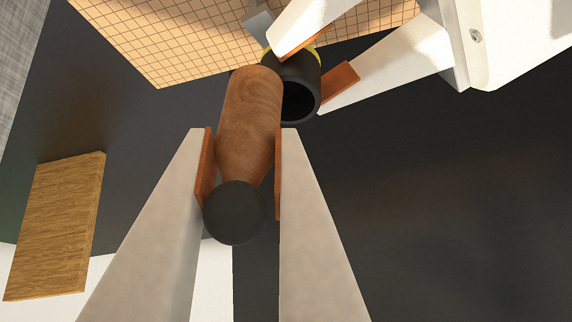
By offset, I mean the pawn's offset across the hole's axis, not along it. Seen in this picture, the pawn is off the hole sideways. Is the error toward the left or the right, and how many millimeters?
Toward the left, 12.7 mm

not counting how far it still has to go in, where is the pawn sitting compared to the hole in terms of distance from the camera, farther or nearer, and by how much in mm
nearer, 8.6 mm
